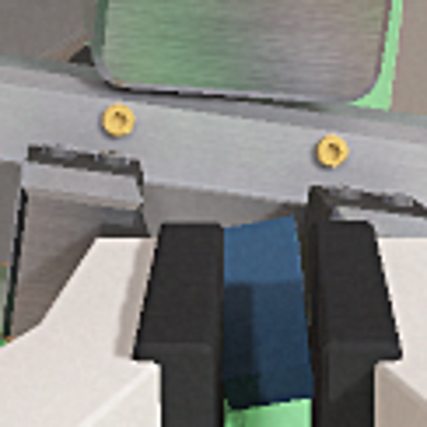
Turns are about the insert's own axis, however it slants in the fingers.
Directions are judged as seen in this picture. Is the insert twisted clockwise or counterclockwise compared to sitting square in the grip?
Counterclockwise
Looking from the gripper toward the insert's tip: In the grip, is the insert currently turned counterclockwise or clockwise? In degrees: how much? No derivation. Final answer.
Counterclockwise, 10 deg
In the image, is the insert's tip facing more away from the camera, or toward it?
Away
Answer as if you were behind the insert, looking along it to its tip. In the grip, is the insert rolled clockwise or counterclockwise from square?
Counterclockwise
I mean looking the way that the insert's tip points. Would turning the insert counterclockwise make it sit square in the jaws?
No
